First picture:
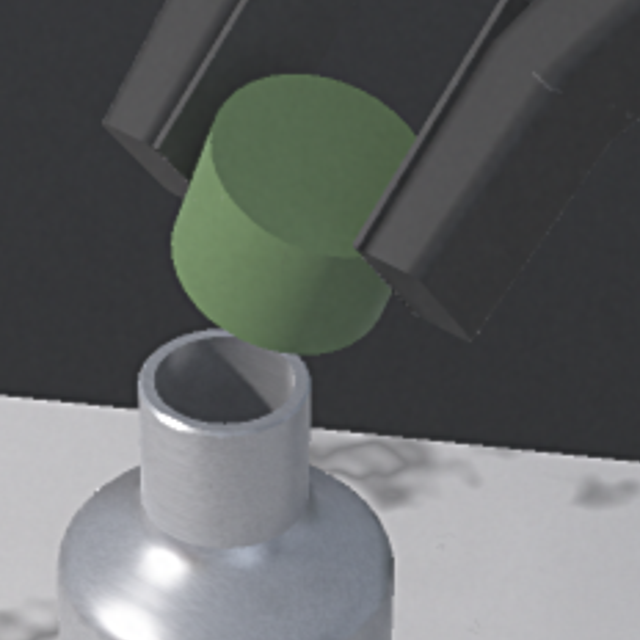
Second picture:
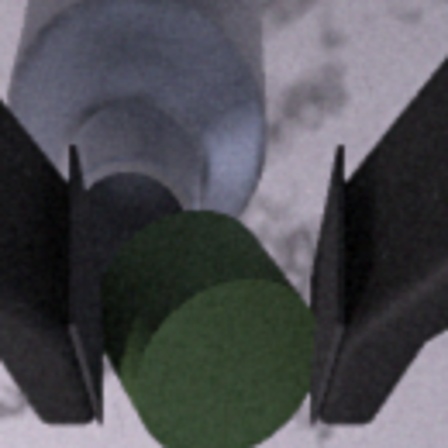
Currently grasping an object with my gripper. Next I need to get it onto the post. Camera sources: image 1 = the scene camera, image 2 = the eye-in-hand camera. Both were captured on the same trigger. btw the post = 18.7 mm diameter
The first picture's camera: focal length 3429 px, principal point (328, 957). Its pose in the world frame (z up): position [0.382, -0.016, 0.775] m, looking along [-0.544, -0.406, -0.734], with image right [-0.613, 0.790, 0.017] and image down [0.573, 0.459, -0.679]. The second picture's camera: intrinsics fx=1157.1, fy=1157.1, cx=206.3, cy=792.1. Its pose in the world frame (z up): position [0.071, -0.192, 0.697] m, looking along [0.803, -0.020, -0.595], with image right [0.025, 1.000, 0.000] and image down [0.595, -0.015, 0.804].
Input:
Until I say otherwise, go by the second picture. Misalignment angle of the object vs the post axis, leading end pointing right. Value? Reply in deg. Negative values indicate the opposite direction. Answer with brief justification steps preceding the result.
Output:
Leading end at (183, 302)
10 mm back along its center line: (211, 347)
If it were straight, that would be at (182, 349)
The difference has a component of 29.5 px right
At about 8.39 px/mm, that's 29.5 / 8.39 = 3.5 mm
Its tail end leans asin(3.5 / 10) = 20° that way, so its leading end points left
=> -20

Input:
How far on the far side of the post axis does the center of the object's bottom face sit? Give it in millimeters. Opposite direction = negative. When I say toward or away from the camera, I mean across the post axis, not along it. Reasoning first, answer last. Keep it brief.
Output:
The second picture: leading end at (183, 302), post at (130, 230)
The first picture: leading end at (279, 265), post at (224, 379)
Let g be the gap along the axis, d the offset away from the second picture's camera, and s the offset to the right in the second picture
s ≈ 7.3 mm
In the second picture it looks 7.3 mm out along the axis: 0.47 g + 0.88 d - 0.04 s = 7.3
In the first picture it looks 11.6 mm out along the axis: 0.79 g - 0.43 d - 0.44 s = 11.6
Solving: g = 18.2 mm, d = -1.1 mm
=> -1.1

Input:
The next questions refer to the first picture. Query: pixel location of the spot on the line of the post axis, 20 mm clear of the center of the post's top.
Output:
(223, 225)

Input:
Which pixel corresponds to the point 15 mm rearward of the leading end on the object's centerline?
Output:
(320, 171)

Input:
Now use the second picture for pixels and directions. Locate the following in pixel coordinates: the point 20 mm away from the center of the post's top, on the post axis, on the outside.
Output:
(123, 314)

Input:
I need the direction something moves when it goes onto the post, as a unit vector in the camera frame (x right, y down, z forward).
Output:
[0.00, -0.80, 0.60]

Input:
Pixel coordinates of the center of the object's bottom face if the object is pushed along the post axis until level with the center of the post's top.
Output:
(185, 227)

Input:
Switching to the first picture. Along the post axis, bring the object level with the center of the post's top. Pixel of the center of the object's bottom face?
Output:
(278, 405)
